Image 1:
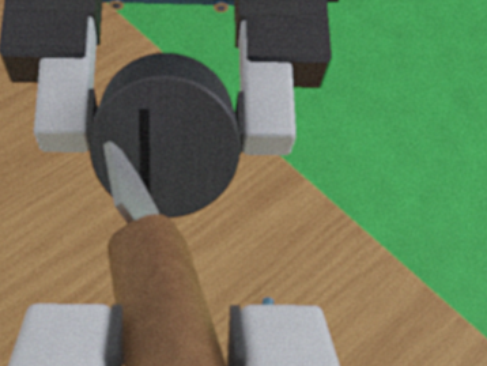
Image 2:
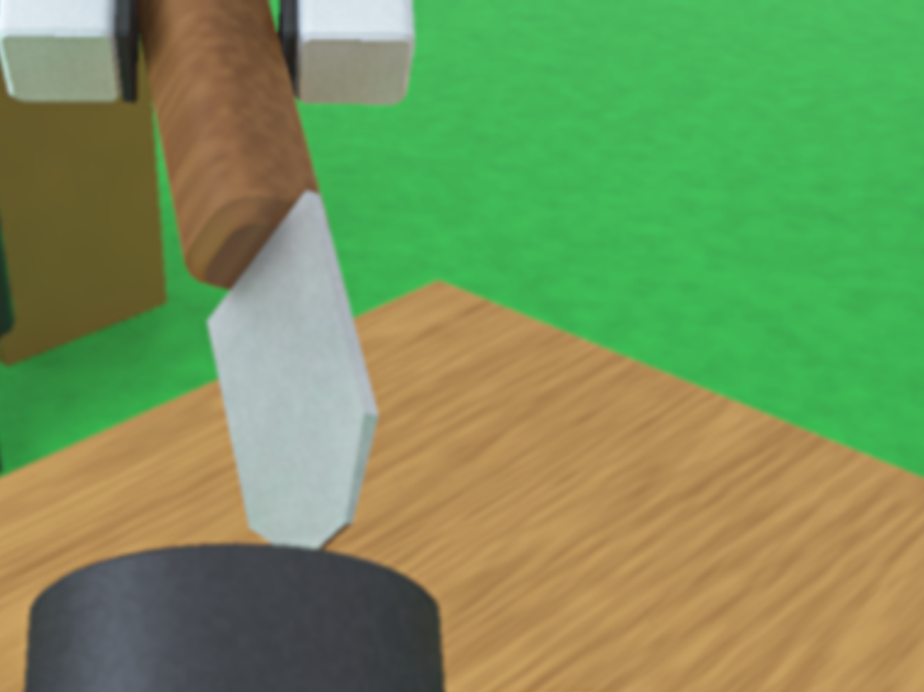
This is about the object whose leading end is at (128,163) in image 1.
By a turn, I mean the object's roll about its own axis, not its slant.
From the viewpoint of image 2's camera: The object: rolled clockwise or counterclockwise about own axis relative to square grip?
Clockwise

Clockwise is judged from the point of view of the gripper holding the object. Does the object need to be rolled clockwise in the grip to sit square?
Yes

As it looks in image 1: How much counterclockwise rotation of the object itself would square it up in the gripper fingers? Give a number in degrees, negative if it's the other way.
-29

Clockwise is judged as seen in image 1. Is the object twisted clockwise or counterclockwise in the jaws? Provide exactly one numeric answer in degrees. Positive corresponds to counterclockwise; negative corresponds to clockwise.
29
